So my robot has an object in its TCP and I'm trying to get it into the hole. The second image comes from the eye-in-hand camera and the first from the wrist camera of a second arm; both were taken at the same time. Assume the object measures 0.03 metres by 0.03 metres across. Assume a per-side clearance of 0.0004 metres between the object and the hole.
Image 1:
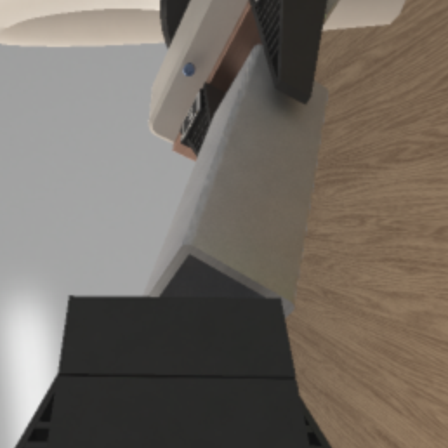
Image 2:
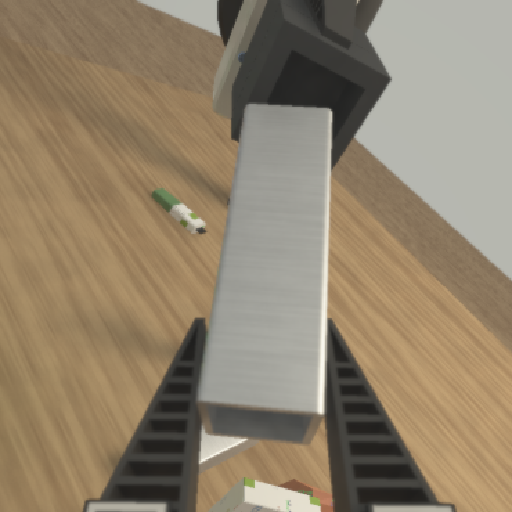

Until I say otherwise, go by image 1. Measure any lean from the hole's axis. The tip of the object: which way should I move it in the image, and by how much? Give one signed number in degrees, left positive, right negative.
-14°
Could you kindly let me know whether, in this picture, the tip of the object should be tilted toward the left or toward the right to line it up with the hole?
The tip should be tilted toward the right.
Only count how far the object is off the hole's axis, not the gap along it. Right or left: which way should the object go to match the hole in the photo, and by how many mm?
Left, 10 mm
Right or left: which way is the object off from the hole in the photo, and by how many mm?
Right, 10 mm
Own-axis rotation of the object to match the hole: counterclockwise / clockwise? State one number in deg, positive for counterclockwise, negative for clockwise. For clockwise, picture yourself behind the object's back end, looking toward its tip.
-25
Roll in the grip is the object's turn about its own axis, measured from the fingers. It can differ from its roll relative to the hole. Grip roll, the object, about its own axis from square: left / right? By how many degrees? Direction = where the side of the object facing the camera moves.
Right, 1 deg
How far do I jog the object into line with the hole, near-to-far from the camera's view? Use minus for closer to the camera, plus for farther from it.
+4 mm
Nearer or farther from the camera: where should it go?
farther
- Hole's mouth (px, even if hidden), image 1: (170,366)
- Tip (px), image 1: (209,313)
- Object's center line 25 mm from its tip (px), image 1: (227,249)
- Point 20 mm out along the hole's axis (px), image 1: (169,307)
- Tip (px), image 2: (285,143)
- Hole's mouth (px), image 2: (307,110)
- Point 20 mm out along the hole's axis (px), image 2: (313,135)
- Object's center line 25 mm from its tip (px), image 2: (280,193)
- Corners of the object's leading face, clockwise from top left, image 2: (244,103), (333,108), (320,177), (245,172)
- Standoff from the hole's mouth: 13 mm
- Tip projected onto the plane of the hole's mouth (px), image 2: (283,127)
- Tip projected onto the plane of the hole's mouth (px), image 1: (212,351)
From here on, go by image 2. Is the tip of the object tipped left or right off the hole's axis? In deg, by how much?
Right, 10 deg
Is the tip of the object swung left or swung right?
It's swung right.
